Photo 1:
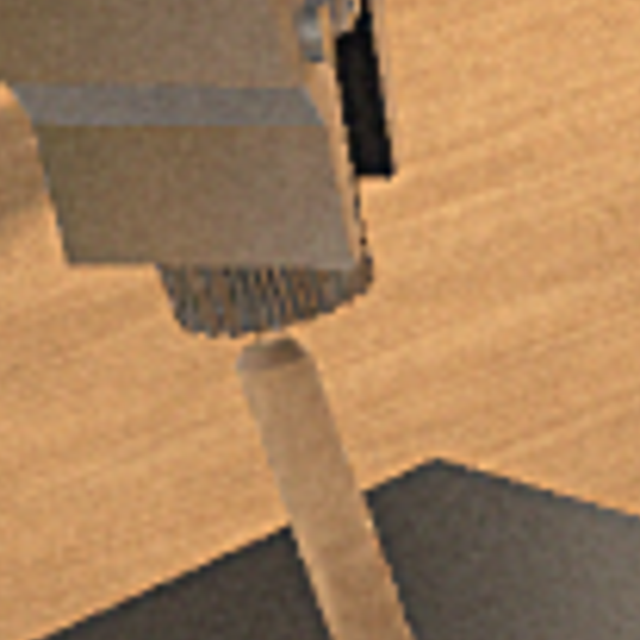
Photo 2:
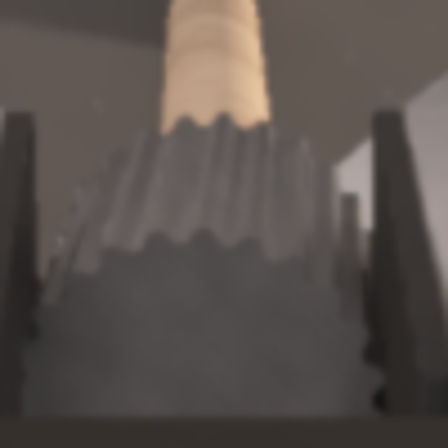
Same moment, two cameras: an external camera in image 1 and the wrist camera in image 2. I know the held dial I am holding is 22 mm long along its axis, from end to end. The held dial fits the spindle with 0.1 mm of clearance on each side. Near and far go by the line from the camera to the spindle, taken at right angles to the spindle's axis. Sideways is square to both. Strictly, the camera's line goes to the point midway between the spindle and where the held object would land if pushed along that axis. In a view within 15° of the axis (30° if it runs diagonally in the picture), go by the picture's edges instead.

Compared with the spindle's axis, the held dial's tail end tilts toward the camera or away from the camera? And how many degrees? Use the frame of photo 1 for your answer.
Toward, 3 degrees
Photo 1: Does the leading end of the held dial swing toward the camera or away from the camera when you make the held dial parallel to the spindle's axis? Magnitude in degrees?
Toward, 3 degrees
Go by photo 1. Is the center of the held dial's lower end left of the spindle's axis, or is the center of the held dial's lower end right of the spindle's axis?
Right
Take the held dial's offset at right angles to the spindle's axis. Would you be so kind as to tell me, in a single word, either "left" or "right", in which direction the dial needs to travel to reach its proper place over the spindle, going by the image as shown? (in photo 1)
left
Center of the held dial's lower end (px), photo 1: (277, 295)
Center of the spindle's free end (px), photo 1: (267, 343)
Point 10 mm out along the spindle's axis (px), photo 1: (229, 236)
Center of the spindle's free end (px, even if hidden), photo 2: (217, 206)
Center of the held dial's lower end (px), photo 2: (217, 266)
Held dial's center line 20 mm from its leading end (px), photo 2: (198, 397)
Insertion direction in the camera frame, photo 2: [0.04, -0.14, 0.99]
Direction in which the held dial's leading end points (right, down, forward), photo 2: [0.10, -0.14, 0.99]
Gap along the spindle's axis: 4 mm
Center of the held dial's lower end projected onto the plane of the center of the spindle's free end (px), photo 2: (217, 244)
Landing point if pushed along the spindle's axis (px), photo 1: (292, 339)
